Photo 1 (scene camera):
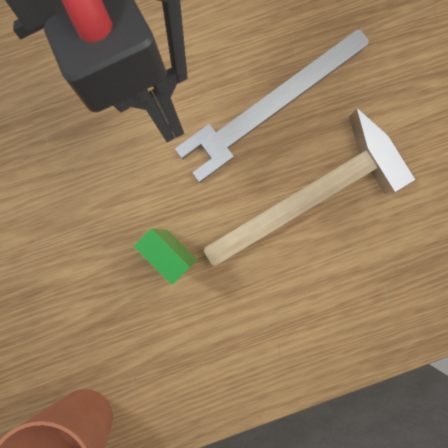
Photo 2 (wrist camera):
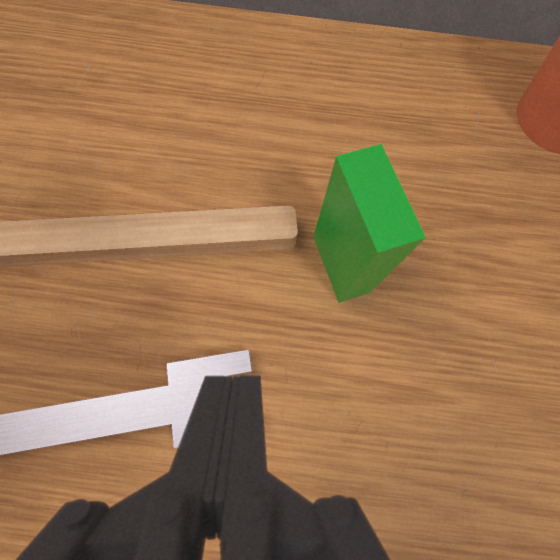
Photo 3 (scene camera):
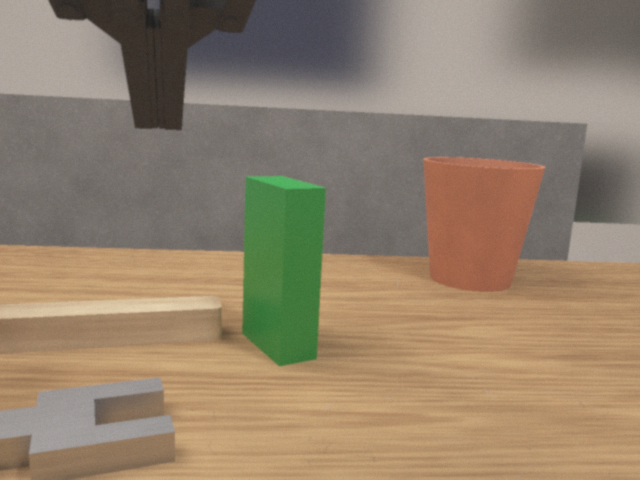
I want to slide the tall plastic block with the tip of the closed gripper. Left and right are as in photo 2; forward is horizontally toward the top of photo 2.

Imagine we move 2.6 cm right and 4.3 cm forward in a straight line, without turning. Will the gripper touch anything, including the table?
No.
